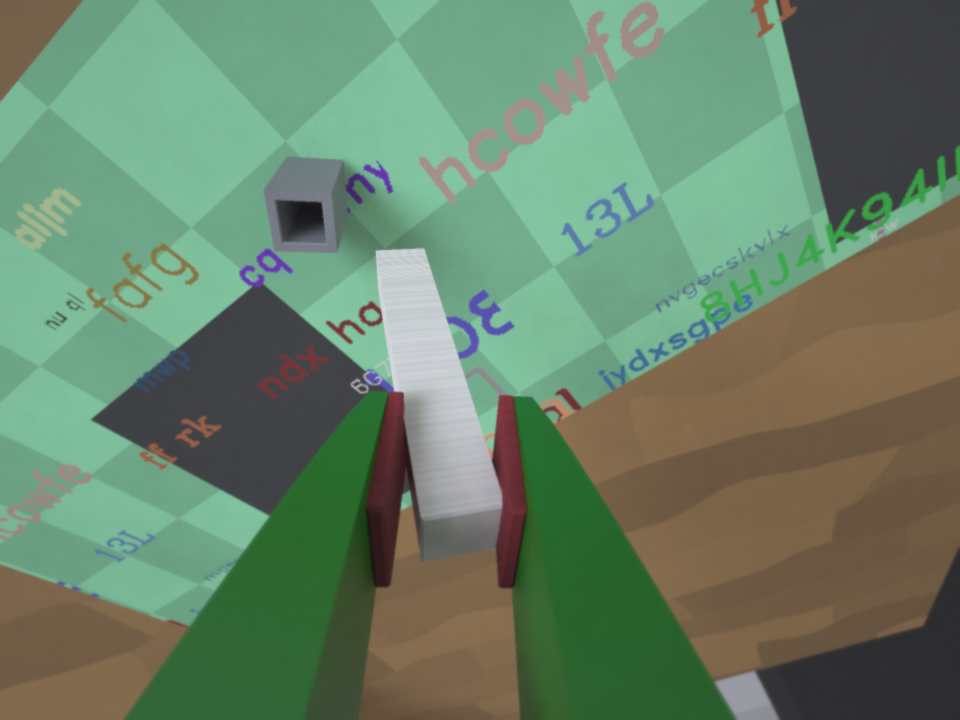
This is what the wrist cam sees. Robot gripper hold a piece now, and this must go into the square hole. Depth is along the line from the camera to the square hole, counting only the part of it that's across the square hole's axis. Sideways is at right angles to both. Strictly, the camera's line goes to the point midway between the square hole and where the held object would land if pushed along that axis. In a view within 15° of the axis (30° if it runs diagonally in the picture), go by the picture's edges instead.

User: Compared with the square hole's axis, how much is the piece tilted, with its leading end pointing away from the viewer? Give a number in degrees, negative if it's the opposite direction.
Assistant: -1

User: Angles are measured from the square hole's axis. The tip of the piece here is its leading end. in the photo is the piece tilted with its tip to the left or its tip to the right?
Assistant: left

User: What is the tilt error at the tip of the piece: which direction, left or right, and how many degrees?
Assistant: Left, 8°

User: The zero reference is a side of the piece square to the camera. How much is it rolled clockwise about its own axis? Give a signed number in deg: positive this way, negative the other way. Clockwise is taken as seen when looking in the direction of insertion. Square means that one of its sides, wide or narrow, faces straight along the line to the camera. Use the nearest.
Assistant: 10

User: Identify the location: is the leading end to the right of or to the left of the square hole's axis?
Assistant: right

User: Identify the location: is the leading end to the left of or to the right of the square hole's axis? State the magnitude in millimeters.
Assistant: right, 27.1 mm

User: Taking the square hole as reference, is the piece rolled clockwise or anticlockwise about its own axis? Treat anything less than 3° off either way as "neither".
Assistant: neither

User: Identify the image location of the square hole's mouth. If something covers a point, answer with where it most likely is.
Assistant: (302, 223)

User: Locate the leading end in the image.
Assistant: (400, 269)

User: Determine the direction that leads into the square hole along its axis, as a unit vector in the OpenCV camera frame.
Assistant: [-0.12, -0.61, 0.78]

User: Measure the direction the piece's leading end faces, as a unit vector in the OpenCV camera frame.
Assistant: [-0.24, -0.65, 0.72]

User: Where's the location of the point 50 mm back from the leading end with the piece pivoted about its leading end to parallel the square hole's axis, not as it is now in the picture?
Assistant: (397, 402)

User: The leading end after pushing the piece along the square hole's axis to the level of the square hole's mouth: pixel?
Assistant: (401, 226)
